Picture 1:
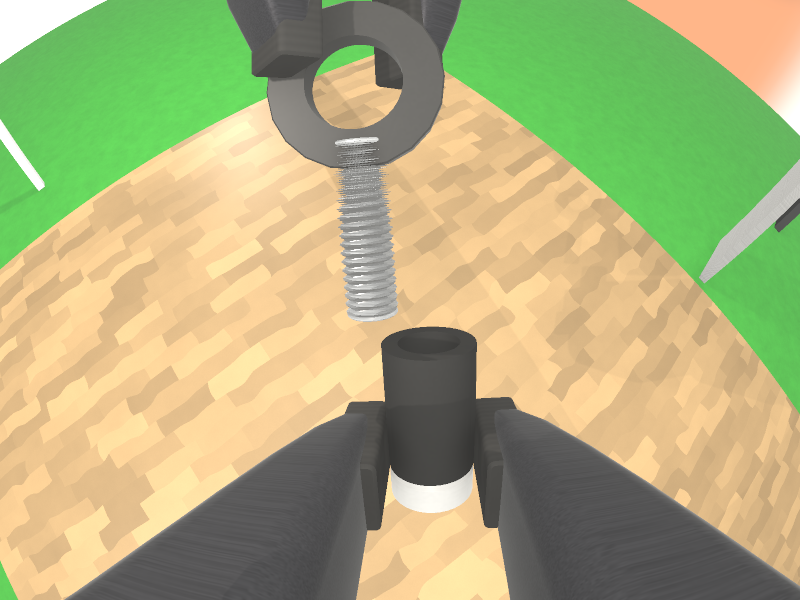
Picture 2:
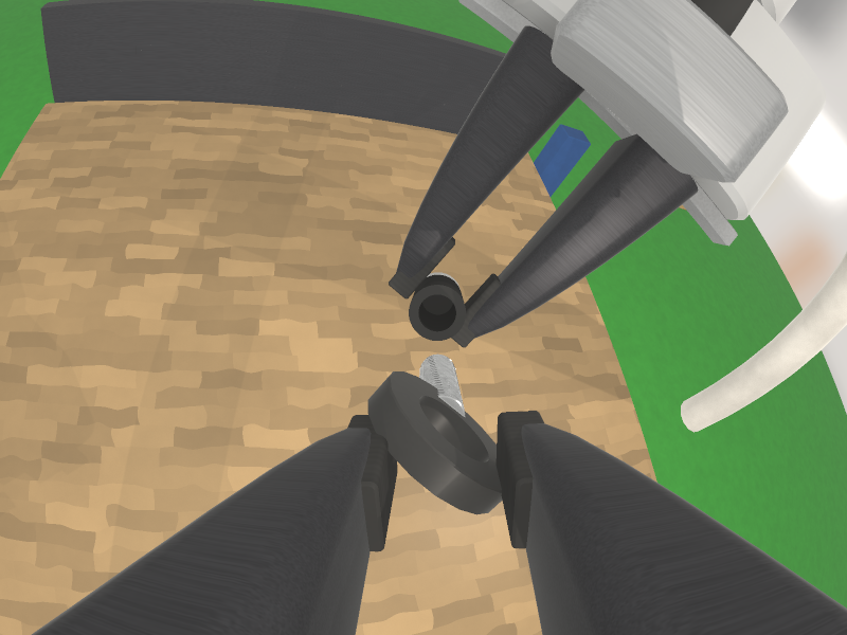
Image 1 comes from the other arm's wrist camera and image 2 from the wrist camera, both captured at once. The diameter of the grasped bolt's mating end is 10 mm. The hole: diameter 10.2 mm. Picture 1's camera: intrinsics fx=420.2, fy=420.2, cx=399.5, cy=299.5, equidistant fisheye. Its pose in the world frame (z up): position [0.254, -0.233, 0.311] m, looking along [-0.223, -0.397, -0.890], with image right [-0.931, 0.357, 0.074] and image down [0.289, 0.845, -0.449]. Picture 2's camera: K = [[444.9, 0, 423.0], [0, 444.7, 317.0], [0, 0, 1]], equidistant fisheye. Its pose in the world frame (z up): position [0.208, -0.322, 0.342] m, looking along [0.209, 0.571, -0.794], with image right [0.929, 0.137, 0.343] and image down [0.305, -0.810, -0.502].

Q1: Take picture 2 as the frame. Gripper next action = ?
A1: Tilt the grasped bolt's rear end 2° to the left, pivoting on its tip. Move the grasped bolt 0.5 mm to the left and 15.8 mm nearer to the camera. Then slide it straight in.
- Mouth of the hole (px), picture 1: (428, 341)
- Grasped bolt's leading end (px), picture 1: (372, 313)
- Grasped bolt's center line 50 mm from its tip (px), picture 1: (352, 45)
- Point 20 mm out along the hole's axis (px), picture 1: (424, 217)
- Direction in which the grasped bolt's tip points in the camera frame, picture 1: [0.06, 0.95, 0.30]
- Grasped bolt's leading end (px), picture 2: (437, 370)
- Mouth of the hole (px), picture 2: (437, 313)
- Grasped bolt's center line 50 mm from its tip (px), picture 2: (446, 458)
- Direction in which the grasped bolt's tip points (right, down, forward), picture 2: [0.00, -0.19, 0.98]
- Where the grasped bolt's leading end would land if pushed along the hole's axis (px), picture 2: (437, 368)
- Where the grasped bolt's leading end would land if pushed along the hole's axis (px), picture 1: (373, 321)
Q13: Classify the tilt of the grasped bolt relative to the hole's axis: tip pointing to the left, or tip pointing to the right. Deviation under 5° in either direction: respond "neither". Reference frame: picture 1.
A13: neither
